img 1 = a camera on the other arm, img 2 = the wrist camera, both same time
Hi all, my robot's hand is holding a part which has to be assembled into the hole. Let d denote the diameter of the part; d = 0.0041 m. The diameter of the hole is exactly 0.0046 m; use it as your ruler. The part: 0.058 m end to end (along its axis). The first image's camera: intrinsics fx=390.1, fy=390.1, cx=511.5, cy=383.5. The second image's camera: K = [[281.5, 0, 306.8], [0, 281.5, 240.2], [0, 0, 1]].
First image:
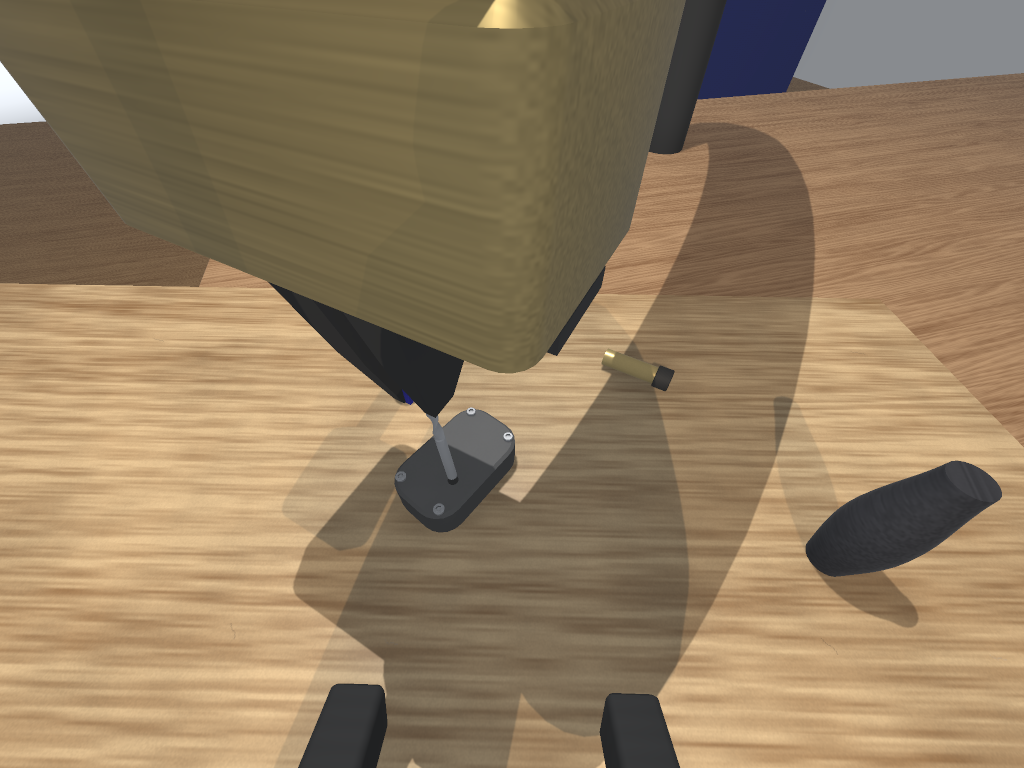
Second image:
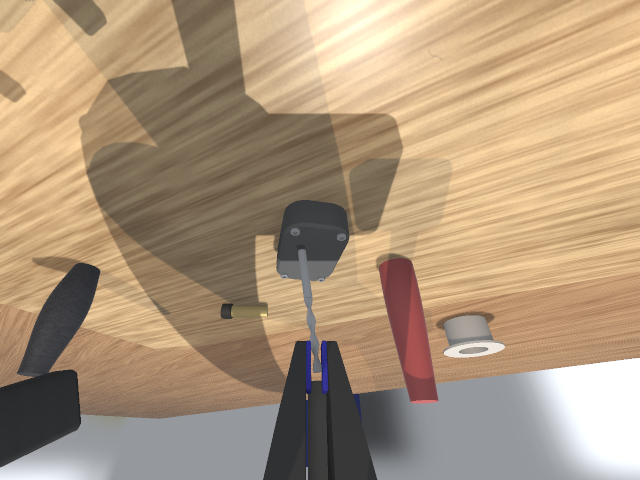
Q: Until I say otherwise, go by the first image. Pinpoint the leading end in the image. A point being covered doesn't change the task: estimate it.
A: (452, 476)
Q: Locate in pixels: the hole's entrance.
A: (453, 479)
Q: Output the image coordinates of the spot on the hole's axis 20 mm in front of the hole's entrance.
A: (447, 455)
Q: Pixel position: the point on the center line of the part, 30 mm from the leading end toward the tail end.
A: (437, 430)
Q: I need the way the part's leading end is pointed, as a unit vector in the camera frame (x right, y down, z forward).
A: [0.08, 0.73, 0.68]
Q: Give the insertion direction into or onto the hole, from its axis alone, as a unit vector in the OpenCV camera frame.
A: [-0.01, 0.65, 0.76]
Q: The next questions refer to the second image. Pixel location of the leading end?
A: (301, 250)
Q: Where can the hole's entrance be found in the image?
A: (300, 247)
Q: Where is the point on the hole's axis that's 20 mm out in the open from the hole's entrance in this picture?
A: (300, 281)
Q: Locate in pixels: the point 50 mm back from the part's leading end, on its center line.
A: (315, 352)
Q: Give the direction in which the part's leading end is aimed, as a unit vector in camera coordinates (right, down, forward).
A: [-0.13, -0.83, 0.54]
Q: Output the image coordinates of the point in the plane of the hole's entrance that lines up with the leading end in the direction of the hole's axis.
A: (301, 247)
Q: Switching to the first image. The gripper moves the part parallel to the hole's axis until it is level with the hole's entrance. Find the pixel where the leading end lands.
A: (452, 478)
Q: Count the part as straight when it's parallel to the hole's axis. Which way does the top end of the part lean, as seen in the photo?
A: Left
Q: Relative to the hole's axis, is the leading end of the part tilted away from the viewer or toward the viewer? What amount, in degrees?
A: Toward, 7°
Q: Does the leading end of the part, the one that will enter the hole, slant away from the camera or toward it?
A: toward
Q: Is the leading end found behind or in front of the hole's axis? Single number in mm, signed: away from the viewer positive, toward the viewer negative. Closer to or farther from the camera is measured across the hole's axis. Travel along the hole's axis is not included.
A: 1
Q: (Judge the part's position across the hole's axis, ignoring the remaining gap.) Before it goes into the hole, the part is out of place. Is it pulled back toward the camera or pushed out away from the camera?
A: Pushed out
